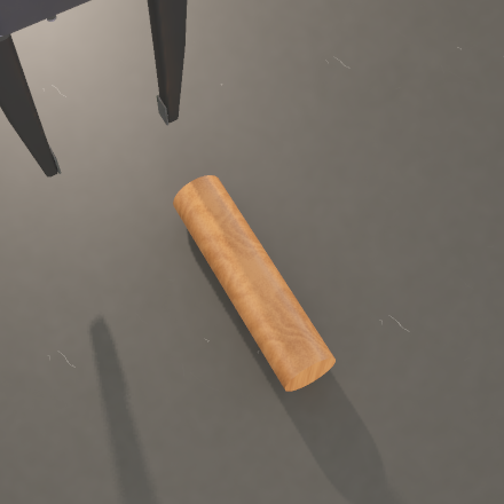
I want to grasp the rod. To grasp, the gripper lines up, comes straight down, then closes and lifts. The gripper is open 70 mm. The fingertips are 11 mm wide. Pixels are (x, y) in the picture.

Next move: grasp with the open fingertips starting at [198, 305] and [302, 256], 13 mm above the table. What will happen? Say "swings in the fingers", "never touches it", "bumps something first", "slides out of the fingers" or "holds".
holds
